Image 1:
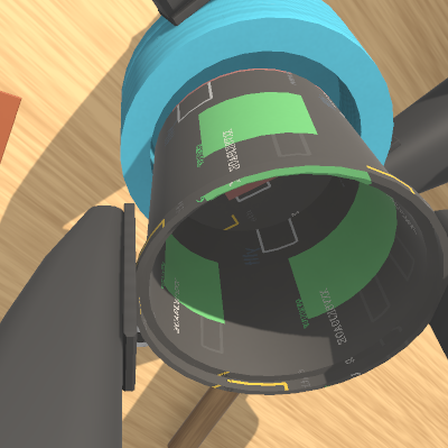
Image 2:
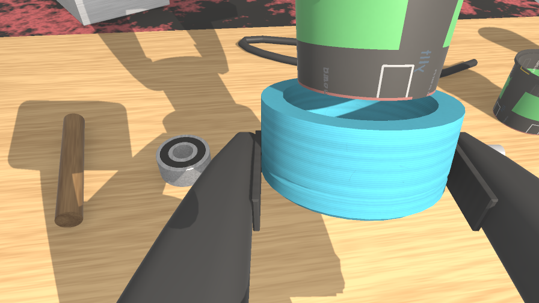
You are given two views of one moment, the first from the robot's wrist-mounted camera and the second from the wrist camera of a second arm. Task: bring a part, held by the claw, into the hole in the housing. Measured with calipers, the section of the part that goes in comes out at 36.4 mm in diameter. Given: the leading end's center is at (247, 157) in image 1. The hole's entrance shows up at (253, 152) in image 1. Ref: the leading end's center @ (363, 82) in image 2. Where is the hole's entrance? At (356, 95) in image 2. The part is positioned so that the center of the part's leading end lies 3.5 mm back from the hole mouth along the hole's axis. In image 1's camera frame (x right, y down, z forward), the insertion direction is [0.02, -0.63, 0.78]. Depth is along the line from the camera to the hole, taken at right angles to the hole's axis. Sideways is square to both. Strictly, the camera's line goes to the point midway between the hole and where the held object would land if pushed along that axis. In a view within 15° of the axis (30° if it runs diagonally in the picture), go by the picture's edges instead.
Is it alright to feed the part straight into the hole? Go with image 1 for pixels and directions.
Yes. It's lined up and straight, so guide it straight in.
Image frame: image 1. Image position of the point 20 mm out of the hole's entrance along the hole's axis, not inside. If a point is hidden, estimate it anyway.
(271, 211)
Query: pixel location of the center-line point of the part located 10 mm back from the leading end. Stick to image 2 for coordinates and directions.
(368, 44)
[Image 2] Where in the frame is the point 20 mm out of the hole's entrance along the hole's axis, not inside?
(366, 18)
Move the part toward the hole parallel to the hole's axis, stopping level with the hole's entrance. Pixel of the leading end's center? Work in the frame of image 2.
(362, 94)
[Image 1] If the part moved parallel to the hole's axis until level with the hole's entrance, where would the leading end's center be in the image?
(245, 148)
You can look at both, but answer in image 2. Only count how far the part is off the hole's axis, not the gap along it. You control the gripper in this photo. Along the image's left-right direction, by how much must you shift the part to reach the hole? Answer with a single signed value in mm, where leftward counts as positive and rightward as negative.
+1.3 mm
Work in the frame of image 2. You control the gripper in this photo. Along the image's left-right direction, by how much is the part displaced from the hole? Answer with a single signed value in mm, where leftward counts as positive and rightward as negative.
-1.3 mm
